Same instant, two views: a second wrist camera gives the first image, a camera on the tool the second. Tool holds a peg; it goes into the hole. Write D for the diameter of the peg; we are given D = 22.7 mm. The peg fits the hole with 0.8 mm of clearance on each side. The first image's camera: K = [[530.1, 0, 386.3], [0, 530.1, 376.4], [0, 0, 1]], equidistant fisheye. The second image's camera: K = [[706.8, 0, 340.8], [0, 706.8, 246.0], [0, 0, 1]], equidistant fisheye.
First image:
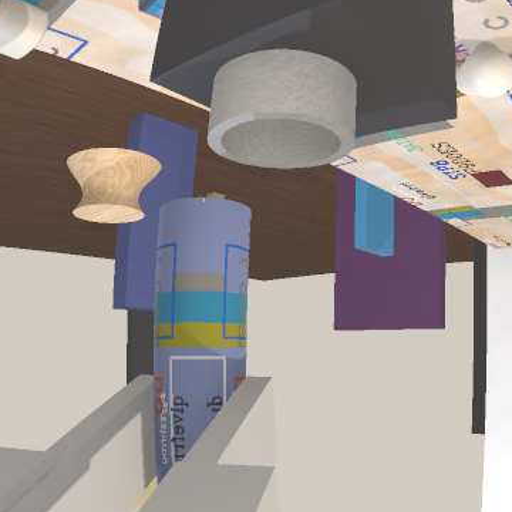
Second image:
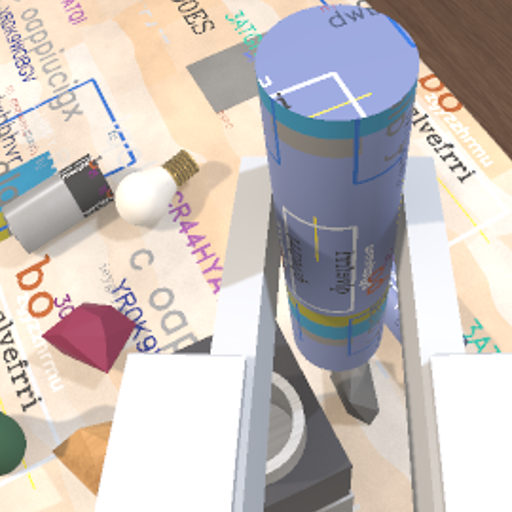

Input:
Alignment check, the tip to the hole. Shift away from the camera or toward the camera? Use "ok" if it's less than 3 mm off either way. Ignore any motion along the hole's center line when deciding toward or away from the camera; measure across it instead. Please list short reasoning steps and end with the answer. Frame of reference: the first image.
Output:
The first image: tip at [205, 210], hole at [280, 143]
The second image: tip at [337, 329], hole at [245, 420]
Let g be the gap along the axis, d the offset away from the first image's camera, and s the offset to the right in the first image
s ≈ -15.6 mm
In the first image it looks 16.9 mm out along the axis: 0.92 g + 0.38 d + 0.03 s = 16.9
In the second image it looks 30.7 mm across the axis (right is positive): 0.69 d - 0.72 s = 30.7
Solving: g = 7.2 mm, d = 28.2 mm
So: toward
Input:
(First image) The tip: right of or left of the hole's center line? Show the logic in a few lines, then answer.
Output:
Tip at [205, 210], hole at [280, 143]
Gap along the axis ≈ 7.1 mm
Pushed straight in, it lands at [207, 183]
Its miss has a component of 69.0 px left
Scale that way ≈ 4.42 px/mm
Offset = 69.0 / 4.42 = 15.6 mm
So: left
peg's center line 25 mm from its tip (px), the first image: [200, 311]
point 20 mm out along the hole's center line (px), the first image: [275, 238]
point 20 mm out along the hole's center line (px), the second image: [234, 397]
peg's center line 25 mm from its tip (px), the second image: [337, 285]
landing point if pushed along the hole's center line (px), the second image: [337, 339]
